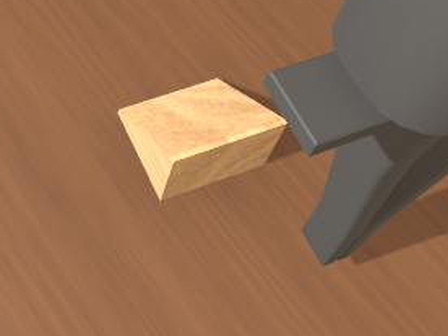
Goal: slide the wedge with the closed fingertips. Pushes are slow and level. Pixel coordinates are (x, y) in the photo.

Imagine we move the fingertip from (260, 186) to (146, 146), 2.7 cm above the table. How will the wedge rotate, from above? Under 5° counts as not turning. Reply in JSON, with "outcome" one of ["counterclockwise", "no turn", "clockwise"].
{"outcome": "clockwise"}
